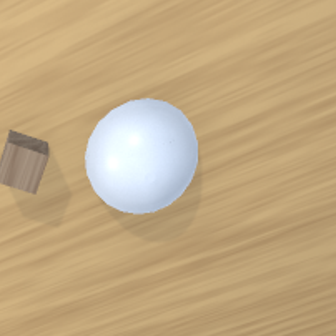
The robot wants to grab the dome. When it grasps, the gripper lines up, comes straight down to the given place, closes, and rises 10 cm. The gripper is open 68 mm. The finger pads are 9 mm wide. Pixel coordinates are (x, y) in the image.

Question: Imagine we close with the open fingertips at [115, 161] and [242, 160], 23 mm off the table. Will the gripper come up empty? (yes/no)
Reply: yes
